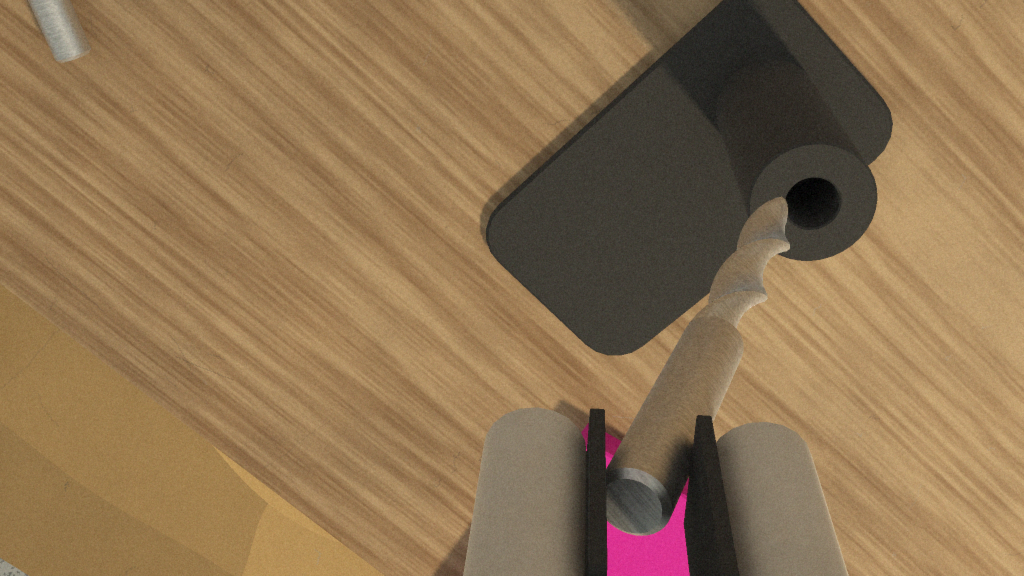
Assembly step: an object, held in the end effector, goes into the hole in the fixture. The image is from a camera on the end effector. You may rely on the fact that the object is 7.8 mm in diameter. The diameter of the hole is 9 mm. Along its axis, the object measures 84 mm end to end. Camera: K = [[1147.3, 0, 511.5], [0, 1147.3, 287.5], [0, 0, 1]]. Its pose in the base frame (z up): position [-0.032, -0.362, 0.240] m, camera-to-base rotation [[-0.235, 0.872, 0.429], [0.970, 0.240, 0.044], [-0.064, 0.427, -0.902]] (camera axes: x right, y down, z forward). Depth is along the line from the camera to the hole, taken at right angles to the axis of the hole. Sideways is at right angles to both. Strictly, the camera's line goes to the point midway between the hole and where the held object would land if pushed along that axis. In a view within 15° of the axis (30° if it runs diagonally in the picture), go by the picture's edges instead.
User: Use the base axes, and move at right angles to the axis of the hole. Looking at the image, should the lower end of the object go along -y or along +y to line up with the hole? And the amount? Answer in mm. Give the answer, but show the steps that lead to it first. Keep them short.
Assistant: Move right ≈ 6.3 mm, along [-0.65, 0.76, 0.00]
Move to the far side ≈ 4.2 mm, along [0.76, 0.65, 0.00]
y: 6.3 × 0.76 + 4.2 × 0.65 = 7.5 mm
Final answer: 7.5 mm +y

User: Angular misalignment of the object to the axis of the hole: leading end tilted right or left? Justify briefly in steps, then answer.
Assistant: Leading end at [775, 218]
50 mm back along its center line: [706, 355]
If it were straight, that would be at [835, 373]
The difference has a component of 110.7 px left
At about 8.36 px/mm, that's 110.7 / 8.36 = 13.2 mm
Its tail end leans asin(13.2 / 50) = 15° that way, so its leading end points right
Final answer: right

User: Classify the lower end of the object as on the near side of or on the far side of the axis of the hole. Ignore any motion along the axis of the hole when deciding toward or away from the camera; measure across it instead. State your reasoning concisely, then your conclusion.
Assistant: Leading end at [775, 218], hole at [812, 203]
Gap along the axis ≈ 9.6 mm
Pushed straight in, it lands at [767, 197]
Its miss has a component of 22.9 px to the near side
Scale that way ≈ 5.52 px/mm
Offset = 22.9 / 5.52 = 4.1 mm
Final answer: near side

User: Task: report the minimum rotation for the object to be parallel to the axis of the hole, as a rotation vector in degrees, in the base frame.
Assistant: [-17, -3, 0]

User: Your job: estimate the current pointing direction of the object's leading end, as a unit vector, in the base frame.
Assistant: [-0.06, 0.30, -0.95]

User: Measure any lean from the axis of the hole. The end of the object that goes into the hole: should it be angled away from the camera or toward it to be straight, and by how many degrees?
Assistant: Toward the camera, 9°

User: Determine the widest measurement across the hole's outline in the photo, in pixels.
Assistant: 56

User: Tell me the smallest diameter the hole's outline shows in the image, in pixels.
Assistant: 49

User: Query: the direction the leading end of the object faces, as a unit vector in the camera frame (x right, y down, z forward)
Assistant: [0.36, -0.39, 0.85]

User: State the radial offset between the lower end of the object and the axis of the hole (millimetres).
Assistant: 7.5
